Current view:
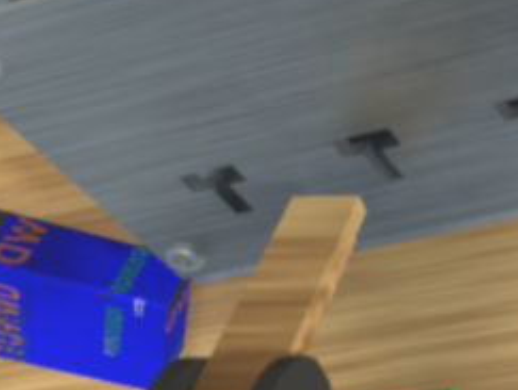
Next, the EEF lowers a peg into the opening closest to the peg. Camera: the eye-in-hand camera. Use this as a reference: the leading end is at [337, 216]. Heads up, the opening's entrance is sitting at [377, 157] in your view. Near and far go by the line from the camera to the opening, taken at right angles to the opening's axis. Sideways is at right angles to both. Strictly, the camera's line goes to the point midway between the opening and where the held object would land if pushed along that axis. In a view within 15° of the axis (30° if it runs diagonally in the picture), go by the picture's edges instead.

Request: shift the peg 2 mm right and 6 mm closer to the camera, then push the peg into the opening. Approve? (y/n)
No. Roll the peg 15.9° counterclockwise, as seen from its back end. Then make that move, and push it straight in.
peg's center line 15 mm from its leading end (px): [296, 305]
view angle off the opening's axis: 49.7°
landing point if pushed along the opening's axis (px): [354, 180]
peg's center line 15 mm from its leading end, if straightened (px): [296, 305]
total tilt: 0.0°
